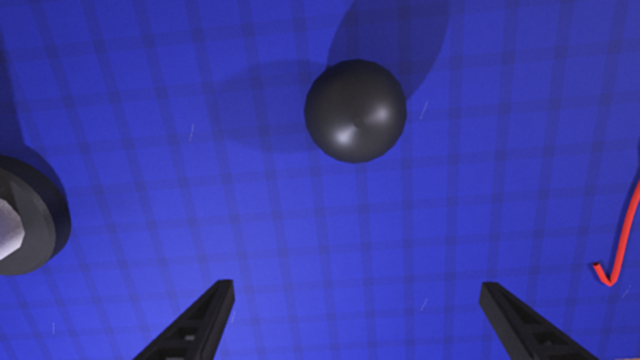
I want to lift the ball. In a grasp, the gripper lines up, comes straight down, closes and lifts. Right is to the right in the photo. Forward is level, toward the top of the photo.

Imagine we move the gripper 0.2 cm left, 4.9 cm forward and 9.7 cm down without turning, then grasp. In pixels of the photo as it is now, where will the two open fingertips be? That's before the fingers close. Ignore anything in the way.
(265, 111) and (423, 110)

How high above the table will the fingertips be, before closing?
3.4 cm

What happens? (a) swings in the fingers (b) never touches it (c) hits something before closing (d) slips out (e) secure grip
e

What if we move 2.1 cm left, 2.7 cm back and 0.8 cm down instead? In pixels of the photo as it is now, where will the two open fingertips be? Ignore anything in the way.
(195, 330) and (410, 333)

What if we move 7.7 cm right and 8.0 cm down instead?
(402, 203) and (562, 204)
